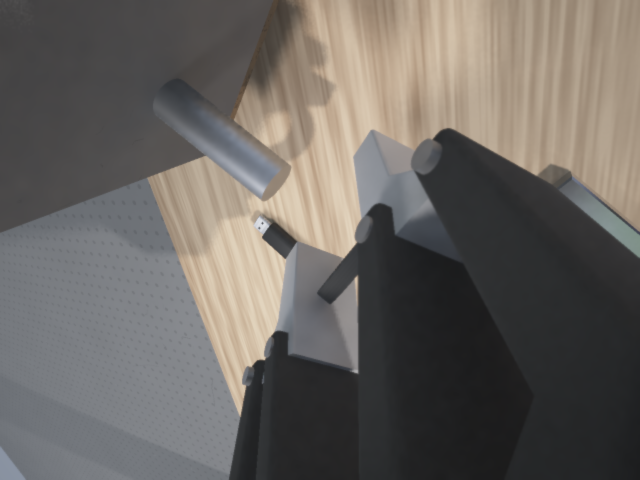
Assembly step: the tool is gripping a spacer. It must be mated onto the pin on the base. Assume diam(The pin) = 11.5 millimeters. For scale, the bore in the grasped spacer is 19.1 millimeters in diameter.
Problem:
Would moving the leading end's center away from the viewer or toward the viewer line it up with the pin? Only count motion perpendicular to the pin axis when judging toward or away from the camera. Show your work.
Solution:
Leading end at (355, 245), pin at (276, 183)
Gap along the axis ≈ 25.1 mm
Pushed straight on, it lands at (276, 181)
Its miss has a component of 1.6 px toward the viewer
Scale that way ≈ 1.06 px/mm
Offset = 1.6 / 1.06 = 1.5 mm
Answer: Away

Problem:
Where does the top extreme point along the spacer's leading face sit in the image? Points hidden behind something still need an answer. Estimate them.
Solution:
(394, 196)

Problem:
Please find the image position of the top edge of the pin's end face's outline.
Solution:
(290, 165)

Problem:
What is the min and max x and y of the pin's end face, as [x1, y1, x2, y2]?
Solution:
[261, 165, 291, 201]

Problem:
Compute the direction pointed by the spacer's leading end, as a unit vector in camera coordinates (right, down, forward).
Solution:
[-0.78, -0.63, 0.08]

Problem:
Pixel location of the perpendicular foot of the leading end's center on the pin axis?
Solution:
(354, 245)

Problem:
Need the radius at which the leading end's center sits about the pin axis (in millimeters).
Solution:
1.5
